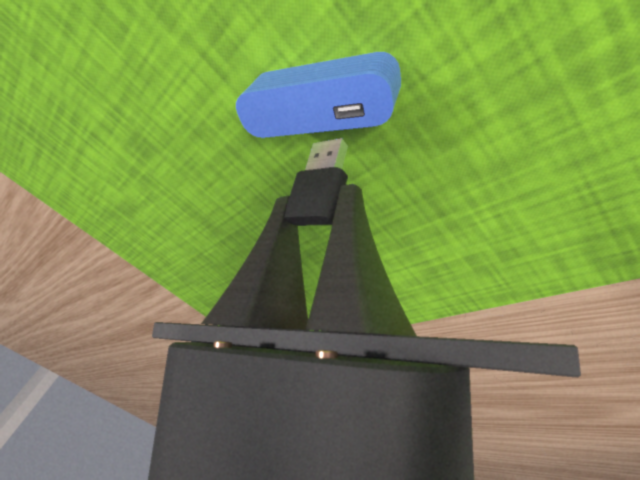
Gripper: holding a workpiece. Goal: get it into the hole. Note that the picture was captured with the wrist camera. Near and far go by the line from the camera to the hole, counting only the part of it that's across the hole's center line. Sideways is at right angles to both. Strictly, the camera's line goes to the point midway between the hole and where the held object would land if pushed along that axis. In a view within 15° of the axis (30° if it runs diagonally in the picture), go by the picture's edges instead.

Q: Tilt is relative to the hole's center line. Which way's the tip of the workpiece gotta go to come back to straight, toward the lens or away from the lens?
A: Away

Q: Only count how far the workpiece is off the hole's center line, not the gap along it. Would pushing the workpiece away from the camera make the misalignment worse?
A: No

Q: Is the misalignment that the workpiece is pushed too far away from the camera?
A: No

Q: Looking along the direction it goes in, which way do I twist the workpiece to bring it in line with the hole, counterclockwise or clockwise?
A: Twist it 11° clockwise.
